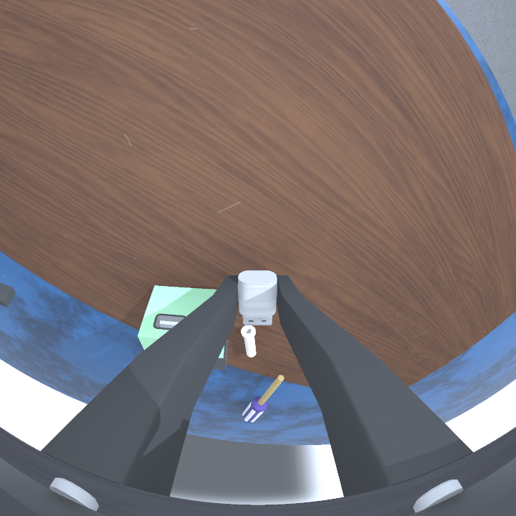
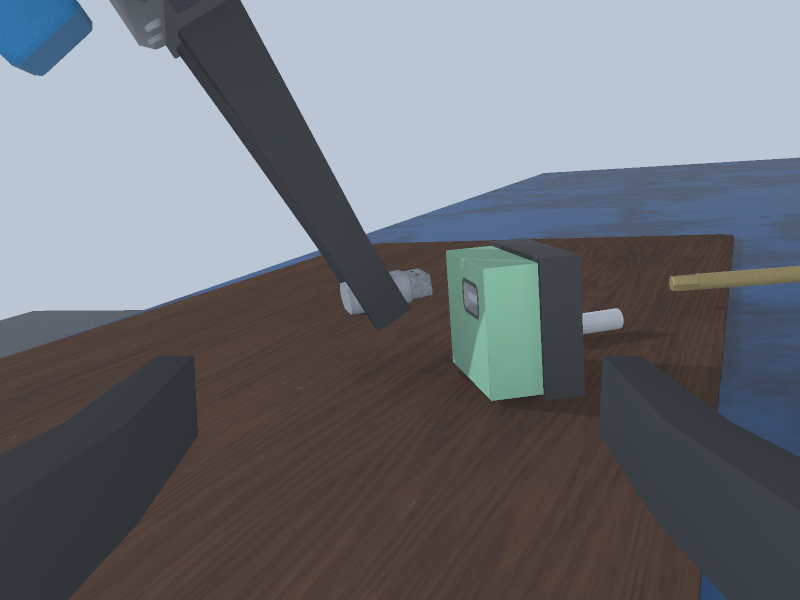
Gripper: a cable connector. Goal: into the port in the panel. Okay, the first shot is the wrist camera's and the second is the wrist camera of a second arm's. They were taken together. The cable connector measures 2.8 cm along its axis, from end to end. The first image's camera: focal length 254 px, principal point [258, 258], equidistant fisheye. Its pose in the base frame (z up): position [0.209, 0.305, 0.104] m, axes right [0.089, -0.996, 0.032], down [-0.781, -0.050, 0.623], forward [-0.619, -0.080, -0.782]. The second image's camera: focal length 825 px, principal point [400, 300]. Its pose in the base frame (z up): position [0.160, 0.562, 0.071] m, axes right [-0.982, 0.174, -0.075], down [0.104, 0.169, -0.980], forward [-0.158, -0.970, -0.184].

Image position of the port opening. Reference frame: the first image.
[170, 322]
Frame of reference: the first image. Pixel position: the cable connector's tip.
[257, 320]
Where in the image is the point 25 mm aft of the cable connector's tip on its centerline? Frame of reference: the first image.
[257, 281]
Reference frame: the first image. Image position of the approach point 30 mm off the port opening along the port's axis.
[159, 280]
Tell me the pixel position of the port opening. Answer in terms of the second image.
[470, 298]
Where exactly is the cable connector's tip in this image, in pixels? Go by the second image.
[425, 281]
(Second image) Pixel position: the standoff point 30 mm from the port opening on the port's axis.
[365, 309]
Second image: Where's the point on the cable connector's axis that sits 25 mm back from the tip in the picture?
[353, 296]
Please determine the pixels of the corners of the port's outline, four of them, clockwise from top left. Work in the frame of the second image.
[463, 280], [476, 288], [478, 316], [464, 306]
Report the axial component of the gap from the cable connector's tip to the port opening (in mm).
4 mm
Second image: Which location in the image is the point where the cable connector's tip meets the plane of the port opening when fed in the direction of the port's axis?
[436, 280]
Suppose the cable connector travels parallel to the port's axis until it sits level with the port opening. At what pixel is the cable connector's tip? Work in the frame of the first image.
[256, 324]
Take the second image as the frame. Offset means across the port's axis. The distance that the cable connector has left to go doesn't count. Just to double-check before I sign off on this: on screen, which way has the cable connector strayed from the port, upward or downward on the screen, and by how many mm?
Upward, 7 mm
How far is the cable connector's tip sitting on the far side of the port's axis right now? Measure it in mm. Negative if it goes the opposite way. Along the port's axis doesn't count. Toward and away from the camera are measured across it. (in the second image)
+44
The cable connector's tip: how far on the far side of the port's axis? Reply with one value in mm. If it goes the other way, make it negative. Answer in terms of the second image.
+44
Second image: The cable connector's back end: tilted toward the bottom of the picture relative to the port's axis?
yes
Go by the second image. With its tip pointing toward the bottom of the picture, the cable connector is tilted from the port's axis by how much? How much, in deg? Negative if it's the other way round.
-6.3
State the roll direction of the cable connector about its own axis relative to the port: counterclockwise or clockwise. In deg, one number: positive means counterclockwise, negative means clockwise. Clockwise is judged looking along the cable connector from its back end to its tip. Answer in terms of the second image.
-2.1
